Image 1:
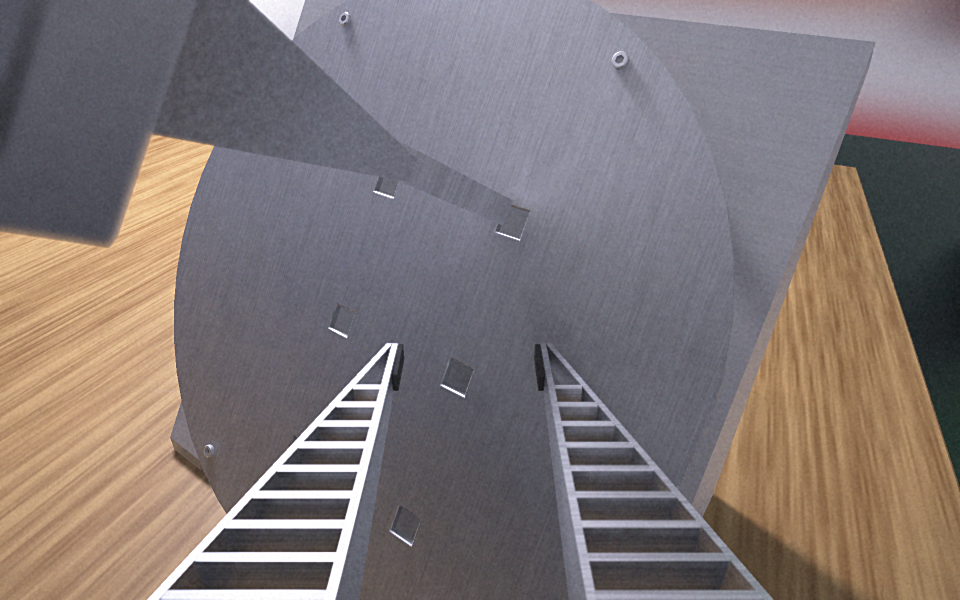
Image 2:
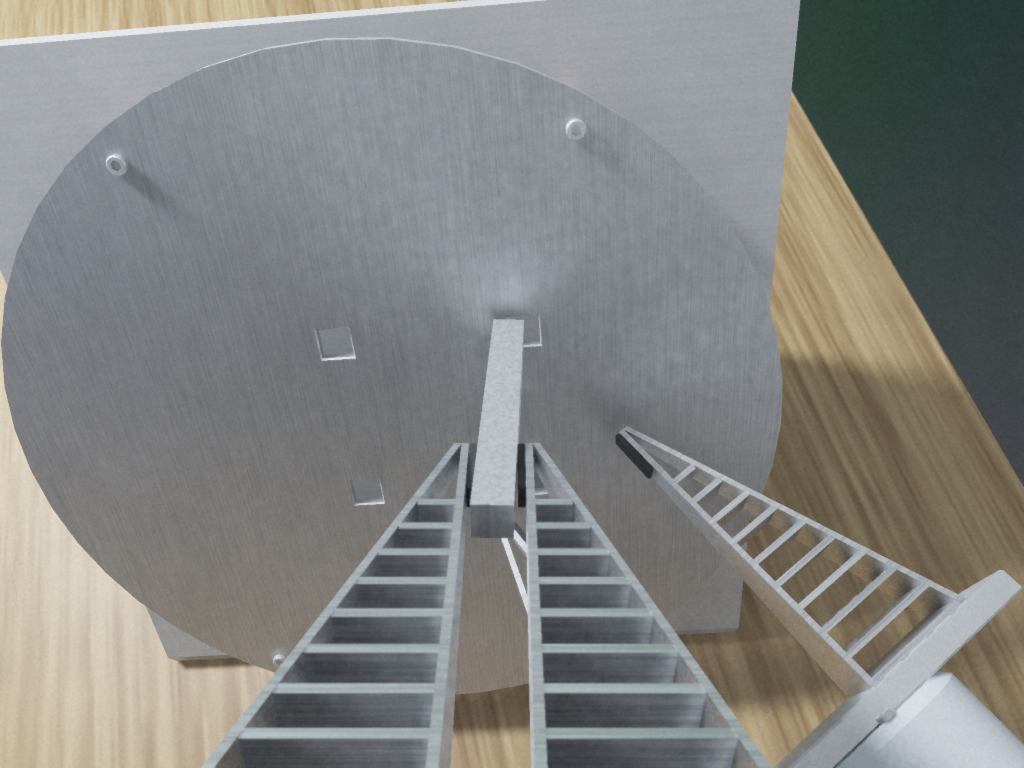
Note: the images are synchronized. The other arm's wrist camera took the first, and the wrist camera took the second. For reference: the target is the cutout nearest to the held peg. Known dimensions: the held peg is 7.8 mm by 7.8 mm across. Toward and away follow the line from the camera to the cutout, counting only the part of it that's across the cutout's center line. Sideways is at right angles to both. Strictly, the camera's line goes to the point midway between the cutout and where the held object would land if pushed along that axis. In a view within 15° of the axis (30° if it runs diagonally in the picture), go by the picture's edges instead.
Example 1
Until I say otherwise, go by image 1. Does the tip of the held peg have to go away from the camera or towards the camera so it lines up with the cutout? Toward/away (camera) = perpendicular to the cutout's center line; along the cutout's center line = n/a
Towards

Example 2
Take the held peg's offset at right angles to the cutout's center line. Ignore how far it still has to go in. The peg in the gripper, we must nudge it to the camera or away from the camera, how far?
To the camera, 4 mm.

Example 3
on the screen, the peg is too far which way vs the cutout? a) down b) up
b

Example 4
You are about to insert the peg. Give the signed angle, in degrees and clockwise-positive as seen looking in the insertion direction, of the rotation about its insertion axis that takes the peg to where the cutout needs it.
-4°

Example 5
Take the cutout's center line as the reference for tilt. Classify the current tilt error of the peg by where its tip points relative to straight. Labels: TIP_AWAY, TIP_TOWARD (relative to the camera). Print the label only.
TIP_TOWARD

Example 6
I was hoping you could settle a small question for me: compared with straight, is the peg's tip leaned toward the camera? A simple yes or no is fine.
Yes

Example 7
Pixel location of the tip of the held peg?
(497, 208)

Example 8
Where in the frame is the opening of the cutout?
(511, 221)

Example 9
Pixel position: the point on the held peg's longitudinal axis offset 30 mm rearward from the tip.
(440, 181)

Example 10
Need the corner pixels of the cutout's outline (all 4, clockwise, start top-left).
(504, 203), (529, 211), (519, 239), (494, 230)

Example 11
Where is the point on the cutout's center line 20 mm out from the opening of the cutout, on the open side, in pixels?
(480, 206)

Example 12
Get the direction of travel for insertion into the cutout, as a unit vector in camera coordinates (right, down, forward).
[0.47, 0.08, 0.88]

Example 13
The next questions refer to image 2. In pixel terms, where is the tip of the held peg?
(508, 333)

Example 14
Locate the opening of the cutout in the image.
(522, 331)

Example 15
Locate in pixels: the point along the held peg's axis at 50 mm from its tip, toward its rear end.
(498, 446)

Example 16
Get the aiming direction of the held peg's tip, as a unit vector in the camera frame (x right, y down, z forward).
[0.04, -0.52, 0.86]

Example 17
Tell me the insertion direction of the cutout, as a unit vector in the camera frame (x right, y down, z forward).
[0.00, -0.51, 0.86]

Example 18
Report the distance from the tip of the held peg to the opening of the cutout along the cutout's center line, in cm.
0.4 cm

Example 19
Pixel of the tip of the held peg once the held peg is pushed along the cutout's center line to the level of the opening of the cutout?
(508, 325)

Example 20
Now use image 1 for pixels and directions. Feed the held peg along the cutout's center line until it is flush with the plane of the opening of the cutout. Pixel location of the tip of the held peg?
(503, 211)
